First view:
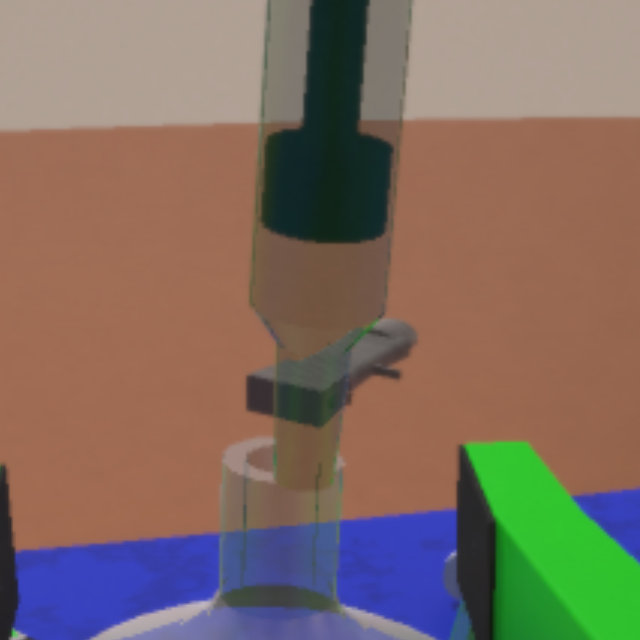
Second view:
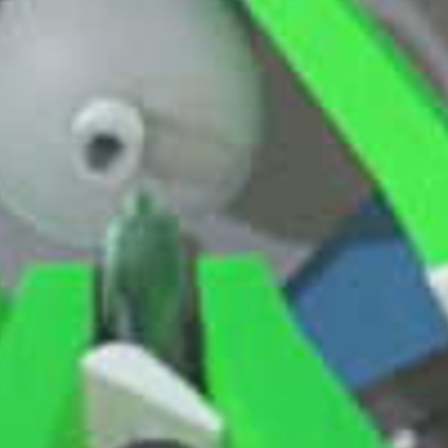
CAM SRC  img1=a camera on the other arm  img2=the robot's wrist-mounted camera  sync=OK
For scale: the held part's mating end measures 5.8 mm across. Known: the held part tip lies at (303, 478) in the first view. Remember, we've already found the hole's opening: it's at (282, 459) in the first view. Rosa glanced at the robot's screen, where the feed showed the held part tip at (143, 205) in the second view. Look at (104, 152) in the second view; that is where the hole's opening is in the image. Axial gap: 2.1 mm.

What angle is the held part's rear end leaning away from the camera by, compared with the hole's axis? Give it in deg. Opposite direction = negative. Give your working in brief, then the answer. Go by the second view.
If it were straight, the held part would be seen about 17° from end-on
It's seen about 19° from end-on
Its rear end leans 19 - 17 = 2° farther from the camera, so its tip points closer to the camera
Answer: 2
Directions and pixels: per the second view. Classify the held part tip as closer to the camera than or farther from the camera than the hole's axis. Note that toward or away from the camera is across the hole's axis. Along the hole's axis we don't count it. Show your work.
The second view: tip at (143, 205), hole at (104, 152)
The first view: tip at (303, 478), hole at (282, 459)
Let g be the gap along the axis, d the offset away from the second view's camera, and s the offset to the right in the second view
s ≈ 6.5 mm
In the second view it looks 6.1 mm out along the axis: 0.26 g + 0.96 d - 0.05 s = 6.1
In the first view it looks -1.4 mm out along the axis: 0.92 g - 0.31 d - 0.23 s = -1.4
Solving: g = 2.2 mm, d = 6.1 mm
Answer: Farther
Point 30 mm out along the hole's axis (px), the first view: (297, 98)
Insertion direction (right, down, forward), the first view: [-0.03, 0.95, 0.33]
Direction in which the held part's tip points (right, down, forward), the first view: [-0.06, 0.93, 0.37]
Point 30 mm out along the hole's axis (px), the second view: (91, 214)
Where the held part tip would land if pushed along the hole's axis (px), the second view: (143, 200)
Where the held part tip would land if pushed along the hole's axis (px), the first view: (302, 503)
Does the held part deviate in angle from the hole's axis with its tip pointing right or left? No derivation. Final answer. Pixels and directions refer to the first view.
Left
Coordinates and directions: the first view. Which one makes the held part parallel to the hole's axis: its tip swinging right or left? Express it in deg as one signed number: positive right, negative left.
2
